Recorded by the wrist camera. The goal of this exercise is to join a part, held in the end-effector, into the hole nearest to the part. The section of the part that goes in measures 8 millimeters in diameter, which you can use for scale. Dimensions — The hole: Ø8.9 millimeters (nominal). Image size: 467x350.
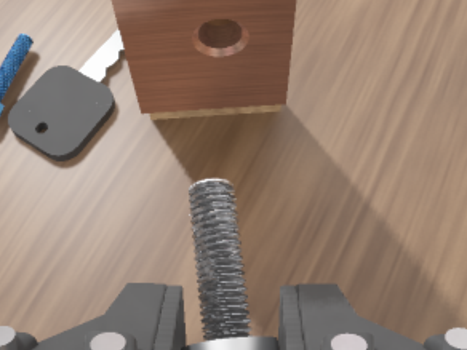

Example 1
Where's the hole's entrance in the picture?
(220, 38)

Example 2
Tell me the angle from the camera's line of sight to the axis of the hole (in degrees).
49°

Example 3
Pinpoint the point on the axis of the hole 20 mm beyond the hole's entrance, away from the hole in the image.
(226, 123)

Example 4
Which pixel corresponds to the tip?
(211, 187)

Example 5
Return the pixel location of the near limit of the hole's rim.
(219, 23)

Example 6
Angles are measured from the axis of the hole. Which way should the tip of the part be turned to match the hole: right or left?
Right

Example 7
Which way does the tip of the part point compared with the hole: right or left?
Left

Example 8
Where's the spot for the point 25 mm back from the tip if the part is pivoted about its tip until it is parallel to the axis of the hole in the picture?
(219, 334)

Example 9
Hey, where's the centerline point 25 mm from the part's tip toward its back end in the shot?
(227, 335)

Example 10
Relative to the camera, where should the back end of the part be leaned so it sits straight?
Toward the camera

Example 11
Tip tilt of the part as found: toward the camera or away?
As found, the tip is tilted 4° toward the camera.

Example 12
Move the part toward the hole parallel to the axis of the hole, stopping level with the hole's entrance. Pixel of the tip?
(204, 42)

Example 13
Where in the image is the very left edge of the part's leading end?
(188, 189)

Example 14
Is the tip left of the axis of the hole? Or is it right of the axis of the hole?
Left

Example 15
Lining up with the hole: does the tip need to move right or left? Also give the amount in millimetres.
Right, 3.3 mm

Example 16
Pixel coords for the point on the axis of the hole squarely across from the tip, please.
(230, 183)
